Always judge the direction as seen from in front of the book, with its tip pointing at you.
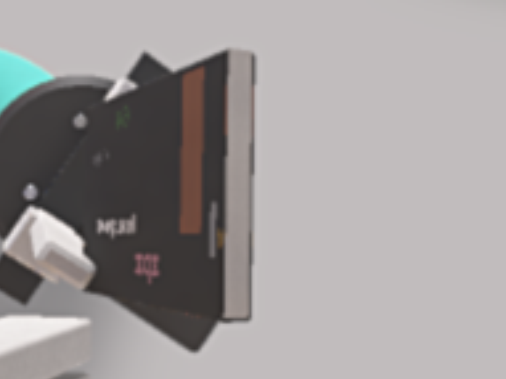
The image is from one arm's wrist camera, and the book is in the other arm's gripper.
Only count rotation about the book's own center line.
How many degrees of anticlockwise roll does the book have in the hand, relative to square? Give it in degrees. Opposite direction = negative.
31
